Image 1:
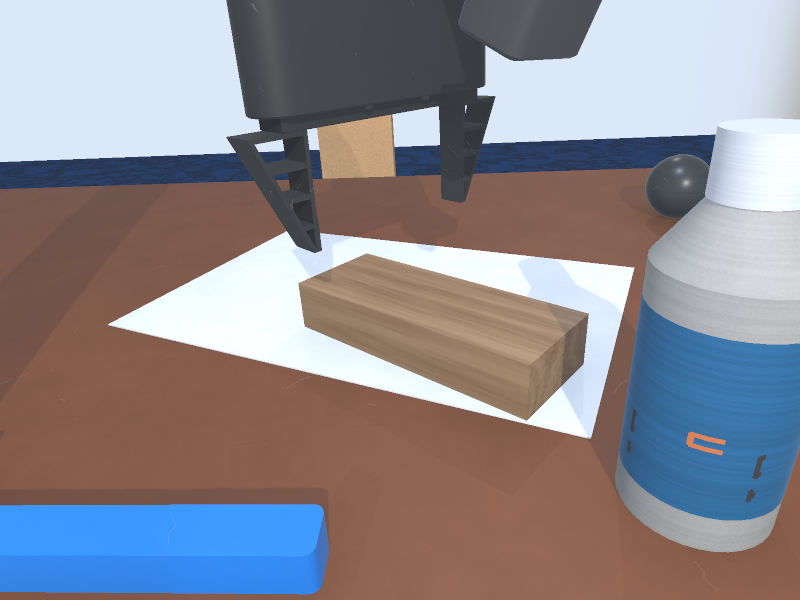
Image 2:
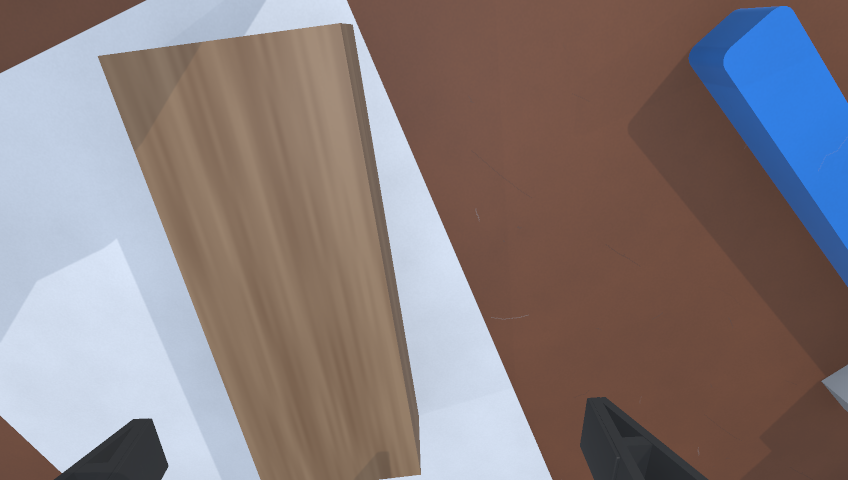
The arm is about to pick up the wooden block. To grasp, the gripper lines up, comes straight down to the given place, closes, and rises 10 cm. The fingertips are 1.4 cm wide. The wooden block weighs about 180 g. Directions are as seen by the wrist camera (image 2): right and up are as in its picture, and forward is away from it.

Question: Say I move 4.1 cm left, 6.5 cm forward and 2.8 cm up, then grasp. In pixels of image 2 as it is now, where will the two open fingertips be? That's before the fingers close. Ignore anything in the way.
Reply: (148, 285) and (407, 274)

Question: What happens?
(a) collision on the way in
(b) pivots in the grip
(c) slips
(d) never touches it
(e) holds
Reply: e
